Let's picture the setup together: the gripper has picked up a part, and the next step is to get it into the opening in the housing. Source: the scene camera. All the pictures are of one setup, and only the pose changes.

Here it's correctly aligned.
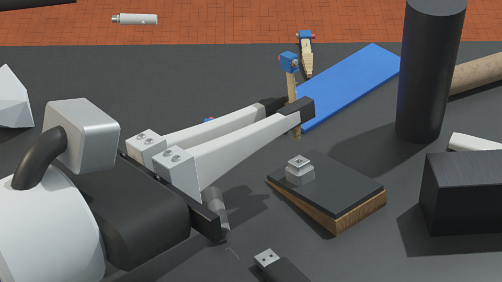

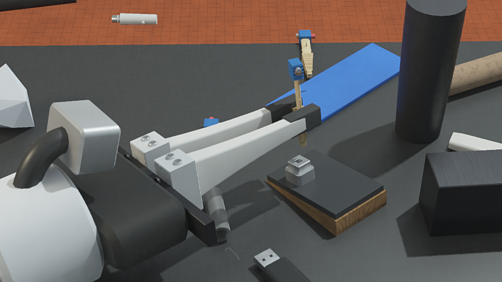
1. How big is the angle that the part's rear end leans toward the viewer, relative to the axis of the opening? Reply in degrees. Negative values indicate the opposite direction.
0

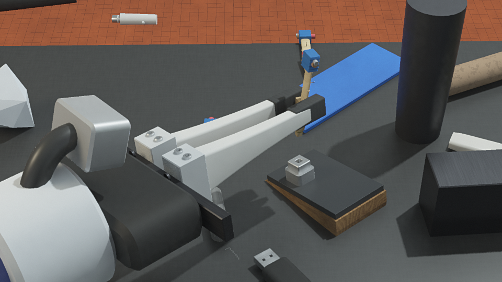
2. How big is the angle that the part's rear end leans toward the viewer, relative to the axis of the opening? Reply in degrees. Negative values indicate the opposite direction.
5

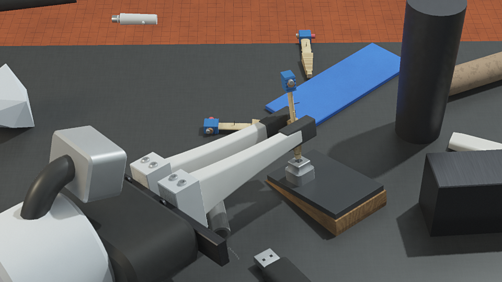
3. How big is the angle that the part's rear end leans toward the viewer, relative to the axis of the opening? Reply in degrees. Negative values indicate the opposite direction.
-2

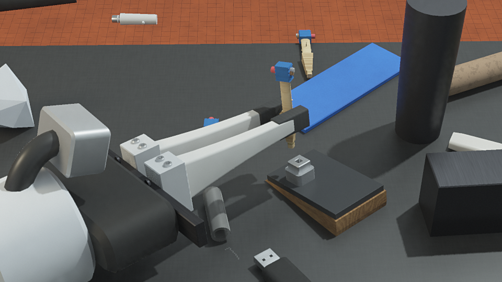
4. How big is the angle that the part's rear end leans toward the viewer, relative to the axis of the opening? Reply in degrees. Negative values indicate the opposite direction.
0

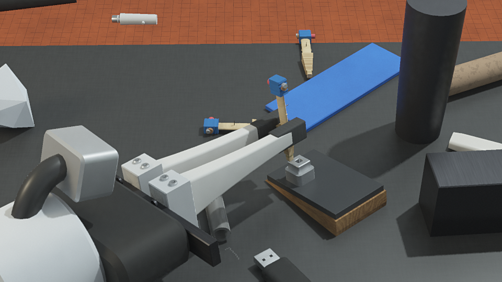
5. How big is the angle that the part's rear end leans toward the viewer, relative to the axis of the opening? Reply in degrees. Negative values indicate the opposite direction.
1

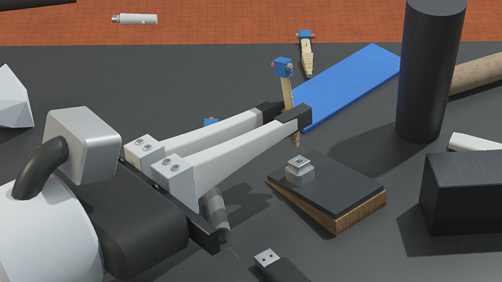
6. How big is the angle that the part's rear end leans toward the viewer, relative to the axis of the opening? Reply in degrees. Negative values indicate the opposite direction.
-4

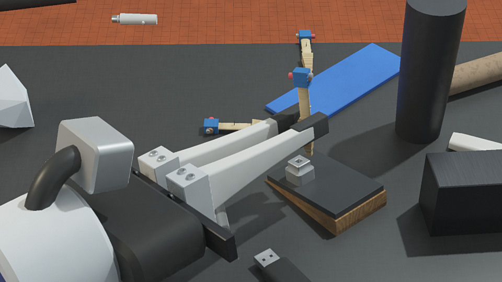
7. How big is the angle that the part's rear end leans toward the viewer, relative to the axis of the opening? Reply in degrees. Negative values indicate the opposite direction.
0
